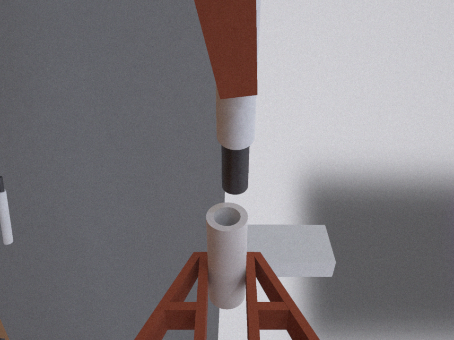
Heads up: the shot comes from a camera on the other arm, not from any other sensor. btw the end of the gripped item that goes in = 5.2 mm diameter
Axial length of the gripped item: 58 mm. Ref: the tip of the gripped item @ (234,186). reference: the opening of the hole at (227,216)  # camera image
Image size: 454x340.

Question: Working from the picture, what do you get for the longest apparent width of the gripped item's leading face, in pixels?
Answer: 26 px
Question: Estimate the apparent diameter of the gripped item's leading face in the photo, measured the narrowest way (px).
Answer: 17 px
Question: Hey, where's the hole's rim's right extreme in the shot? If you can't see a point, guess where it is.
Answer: (240,216)
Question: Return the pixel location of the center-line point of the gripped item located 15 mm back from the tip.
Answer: (235,121)
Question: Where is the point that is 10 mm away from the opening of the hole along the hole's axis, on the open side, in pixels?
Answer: (227,178)
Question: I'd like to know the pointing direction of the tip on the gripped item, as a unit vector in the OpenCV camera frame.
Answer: [0.00, 0.79, 0.61]
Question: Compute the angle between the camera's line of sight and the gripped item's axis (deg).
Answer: 50°
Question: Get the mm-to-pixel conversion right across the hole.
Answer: 4.8
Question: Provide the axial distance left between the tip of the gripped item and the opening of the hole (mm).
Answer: 8.0 mm
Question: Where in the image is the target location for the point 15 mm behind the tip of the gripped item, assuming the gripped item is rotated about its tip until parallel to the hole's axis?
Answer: (235,121)
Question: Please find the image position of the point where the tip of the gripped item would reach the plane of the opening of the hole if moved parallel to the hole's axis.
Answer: (234,216)
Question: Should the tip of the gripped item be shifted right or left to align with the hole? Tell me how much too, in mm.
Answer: left, 1.6 mm
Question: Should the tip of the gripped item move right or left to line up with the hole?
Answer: left
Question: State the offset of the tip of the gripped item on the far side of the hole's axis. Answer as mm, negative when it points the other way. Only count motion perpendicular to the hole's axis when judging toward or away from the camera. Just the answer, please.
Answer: 0.1
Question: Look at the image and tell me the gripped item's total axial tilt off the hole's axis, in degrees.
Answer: 0°
